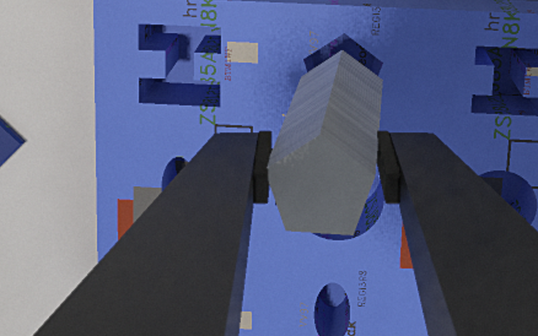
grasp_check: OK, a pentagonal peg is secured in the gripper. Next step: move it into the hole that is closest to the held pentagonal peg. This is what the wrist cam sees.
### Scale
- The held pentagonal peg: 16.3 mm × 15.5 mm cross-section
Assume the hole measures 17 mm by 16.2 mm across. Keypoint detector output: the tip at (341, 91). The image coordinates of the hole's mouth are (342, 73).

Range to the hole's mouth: 17.5 cm
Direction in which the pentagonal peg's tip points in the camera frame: [0.12, -0.19, 0.97]
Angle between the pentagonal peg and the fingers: 7°
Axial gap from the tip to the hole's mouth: 11.3 mm
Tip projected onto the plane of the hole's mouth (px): (342, 73)

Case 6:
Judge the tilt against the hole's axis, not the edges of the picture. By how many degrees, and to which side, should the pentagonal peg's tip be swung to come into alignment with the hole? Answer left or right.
4 degrees, left

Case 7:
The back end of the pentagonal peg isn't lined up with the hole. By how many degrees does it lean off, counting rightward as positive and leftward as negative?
-4°

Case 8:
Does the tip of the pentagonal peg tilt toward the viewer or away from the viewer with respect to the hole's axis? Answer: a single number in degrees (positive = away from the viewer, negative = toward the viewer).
0

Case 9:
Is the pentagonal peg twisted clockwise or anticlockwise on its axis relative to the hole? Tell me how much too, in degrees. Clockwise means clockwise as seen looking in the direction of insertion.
Anticlockwise, 2°
